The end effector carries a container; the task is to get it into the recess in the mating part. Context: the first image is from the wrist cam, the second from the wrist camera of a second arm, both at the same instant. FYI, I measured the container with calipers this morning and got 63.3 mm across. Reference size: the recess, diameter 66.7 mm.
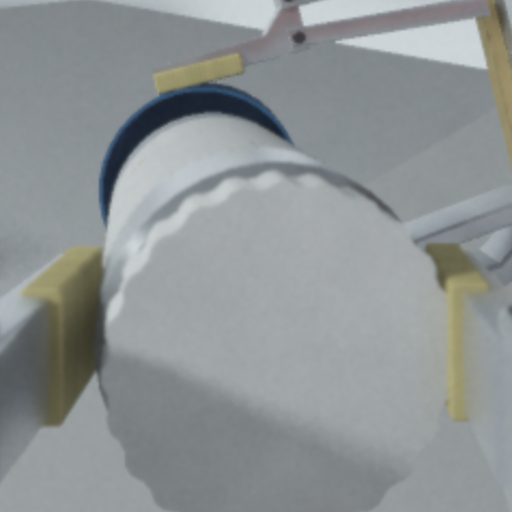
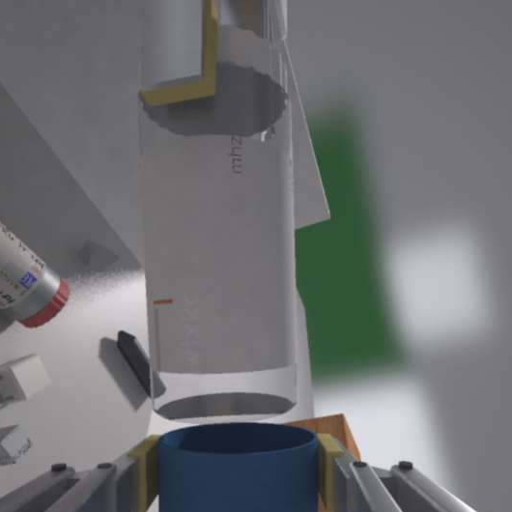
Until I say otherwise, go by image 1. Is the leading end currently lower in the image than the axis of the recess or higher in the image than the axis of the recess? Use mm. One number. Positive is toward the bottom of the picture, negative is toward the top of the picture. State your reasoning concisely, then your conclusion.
Leading end at (210, 210), recess at (202, 188)
Gap along the axis ≈ 13.2 mm
Pushed straight in, it lands at (211, 202)
Its miss has a component of 14.2 px toward the bottom of the picture
Scale that way ≈ 2.95 px/mm
Offset = 14.2 / 2.95 = 4.8 mm
Final answer: 4.8
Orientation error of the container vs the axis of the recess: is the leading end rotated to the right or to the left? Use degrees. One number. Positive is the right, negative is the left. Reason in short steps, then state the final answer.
Leading end at (210, 210)
50 mm back along its center line: (227, 244)
If it were straight, that would be at (206, 245)
The difference has a component of 20.8 px to the right
At about 3.76 px/mm, that's 20.8 / 3.76 = 5.5 mm
Its rear end leans asin(5.5 / 50) = 6° that way, so its leading end points to the left
Final answer: -6
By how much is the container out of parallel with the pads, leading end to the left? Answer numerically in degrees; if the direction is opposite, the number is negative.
12
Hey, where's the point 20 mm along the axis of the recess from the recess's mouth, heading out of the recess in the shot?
(200, 199)
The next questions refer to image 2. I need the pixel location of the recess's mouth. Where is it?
(238, 435)
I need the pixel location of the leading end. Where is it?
(226, 405)
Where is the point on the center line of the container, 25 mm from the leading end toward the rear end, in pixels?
(224, 349)
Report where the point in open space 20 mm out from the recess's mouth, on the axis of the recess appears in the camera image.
(238, 389)
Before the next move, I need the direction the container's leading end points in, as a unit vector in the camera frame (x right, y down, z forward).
[0.03, 1.00, 0.07]
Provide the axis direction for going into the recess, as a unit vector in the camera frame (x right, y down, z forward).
[0.01, 1.00, -0.04]
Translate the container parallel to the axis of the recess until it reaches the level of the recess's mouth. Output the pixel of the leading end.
(226, 435)
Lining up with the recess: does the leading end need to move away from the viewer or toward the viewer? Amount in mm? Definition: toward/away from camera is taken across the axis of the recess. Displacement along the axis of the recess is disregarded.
1.3 mm away
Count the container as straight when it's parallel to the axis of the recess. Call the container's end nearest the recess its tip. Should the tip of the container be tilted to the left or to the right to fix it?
The tip should be tilted to the left.
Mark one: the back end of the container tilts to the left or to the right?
left
